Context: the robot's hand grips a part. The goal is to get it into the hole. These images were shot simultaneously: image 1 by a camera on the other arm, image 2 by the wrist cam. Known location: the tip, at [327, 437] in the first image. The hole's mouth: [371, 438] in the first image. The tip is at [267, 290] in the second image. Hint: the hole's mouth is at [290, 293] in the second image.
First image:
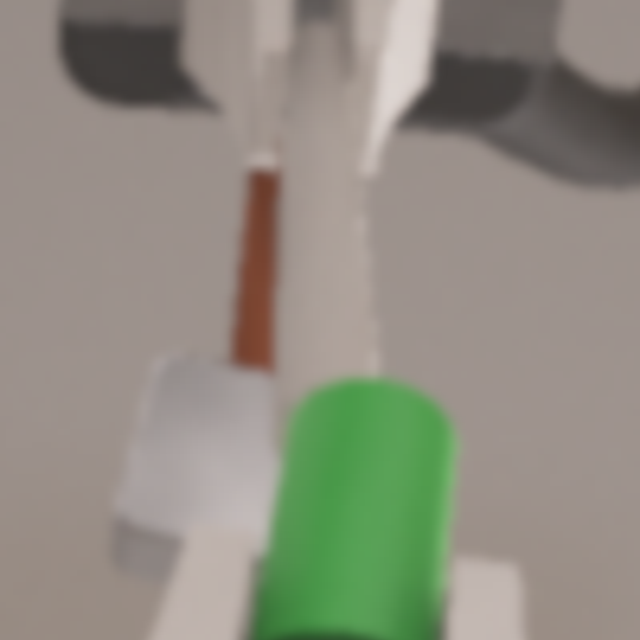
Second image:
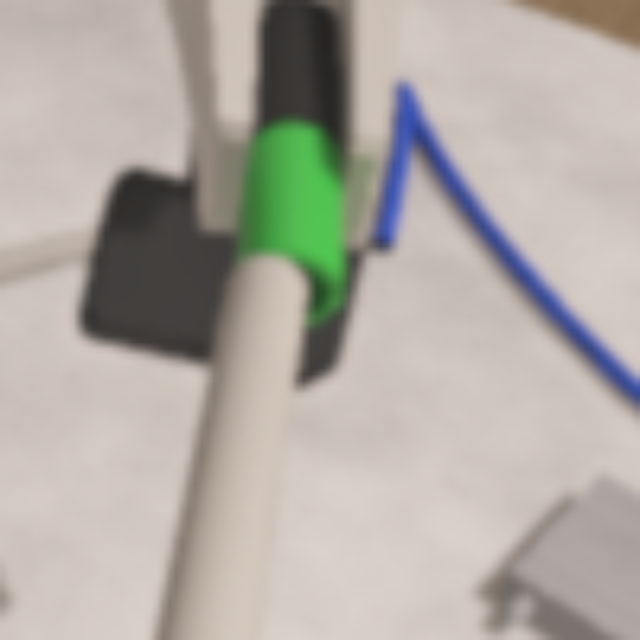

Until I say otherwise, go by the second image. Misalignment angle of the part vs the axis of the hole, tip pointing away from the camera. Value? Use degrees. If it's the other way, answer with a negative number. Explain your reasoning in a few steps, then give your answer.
If it were straight, the part would be seen about 43° from end-on
It's seen about 26° from end-on
Its back end leans 43 - 26 = 17° closer to the camera, so its tip points farther from the camera
Answer: 17

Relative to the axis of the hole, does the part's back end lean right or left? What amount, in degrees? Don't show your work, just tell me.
left, 3°

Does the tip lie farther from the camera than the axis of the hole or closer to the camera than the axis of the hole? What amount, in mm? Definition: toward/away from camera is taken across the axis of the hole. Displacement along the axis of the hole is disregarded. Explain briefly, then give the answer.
Tip at [267, 290], hole at [290, 293]
Gap along the axis ≈ 7.2 mm
Pushed straight in, it lands at [268, 247]
Its miss has a component of 45.5 px closer to the camera
Scale that way ≈ 6.28 px/mm
Offset = 45.5 / 6.28 = 7.2 mm
Answer: closer, 7.2 mm
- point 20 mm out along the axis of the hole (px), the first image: [396, 275]
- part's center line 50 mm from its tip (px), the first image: [321, 231]
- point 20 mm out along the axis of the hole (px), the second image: [288, 417]
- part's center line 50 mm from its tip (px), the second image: [225, 531]
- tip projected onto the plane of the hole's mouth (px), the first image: [317, 501]

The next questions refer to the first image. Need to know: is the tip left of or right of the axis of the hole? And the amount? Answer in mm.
left, 3.2 mm

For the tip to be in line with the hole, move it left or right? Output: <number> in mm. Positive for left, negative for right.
-3.2
